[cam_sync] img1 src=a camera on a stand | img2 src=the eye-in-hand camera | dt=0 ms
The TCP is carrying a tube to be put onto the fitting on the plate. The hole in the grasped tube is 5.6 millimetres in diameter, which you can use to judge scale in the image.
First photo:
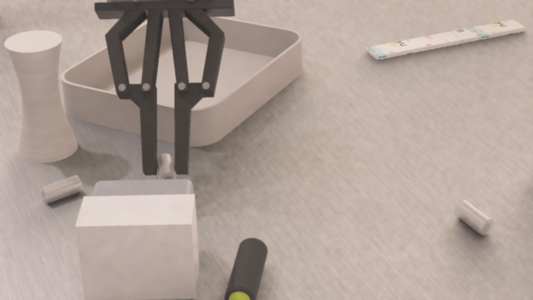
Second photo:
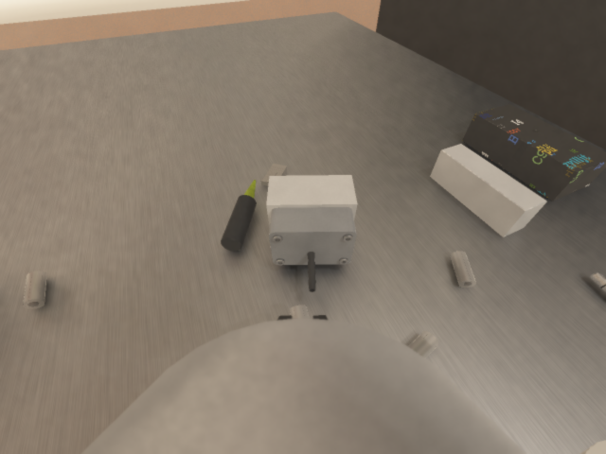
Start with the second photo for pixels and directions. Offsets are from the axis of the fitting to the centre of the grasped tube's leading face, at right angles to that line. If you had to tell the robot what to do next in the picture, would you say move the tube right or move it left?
I'd say move it right.

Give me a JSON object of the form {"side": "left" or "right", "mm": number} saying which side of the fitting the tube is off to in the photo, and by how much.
{"side": "left", "mm": 8.9}

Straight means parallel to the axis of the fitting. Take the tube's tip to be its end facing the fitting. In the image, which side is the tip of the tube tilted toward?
Left

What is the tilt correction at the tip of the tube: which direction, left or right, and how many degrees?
Right, 10.4°

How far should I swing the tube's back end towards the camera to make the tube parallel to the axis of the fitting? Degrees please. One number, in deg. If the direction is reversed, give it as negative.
0.5
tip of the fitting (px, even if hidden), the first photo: (152,190)
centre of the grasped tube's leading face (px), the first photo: (168,179)
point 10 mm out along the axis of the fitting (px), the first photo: (153,181)
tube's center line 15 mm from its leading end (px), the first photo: (166,168)
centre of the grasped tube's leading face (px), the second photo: (298,308)
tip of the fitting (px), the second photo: (312,290)
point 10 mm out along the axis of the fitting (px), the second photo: (312,305)
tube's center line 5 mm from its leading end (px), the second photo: (299,316)
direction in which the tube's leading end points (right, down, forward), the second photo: [-0.19, -0.75, 0.64]
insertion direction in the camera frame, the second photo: [-0.01, -0.76, 0.65]
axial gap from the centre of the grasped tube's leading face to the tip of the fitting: 12.0 mm
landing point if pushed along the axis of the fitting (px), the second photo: (298,290)
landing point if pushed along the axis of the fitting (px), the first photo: (167,189)

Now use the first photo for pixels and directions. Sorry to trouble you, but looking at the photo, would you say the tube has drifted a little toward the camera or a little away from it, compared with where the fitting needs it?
toward

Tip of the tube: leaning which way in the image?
Right
